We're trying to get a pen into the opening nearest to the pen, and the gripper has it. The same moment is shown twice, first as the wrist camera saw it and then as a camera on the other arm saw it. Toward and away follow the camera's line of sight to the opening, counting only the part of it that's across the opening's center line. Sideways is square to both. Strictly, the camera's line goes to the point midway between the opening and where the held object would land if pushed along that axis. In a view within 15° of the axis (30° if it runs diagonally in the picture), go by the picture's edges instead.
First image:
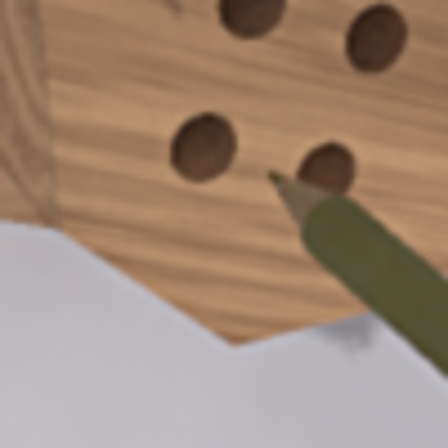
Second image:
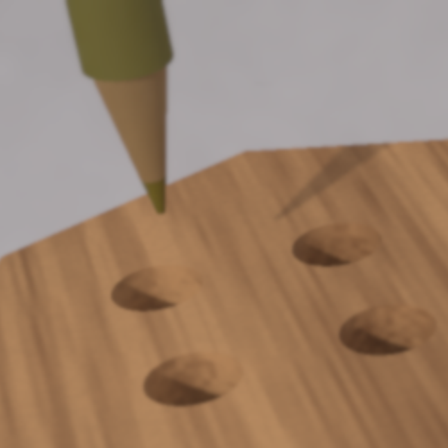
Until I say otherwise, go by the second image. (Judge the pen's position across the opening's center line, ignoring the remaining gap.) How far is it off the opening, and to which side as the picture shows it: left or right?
2 mm to the right
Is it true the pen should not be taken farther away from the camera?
No
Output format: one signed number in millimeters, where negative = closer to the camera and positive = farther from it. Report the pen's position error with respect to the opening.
-3
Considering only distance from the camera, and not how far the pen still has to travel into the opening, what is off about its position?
It is too close to the camera
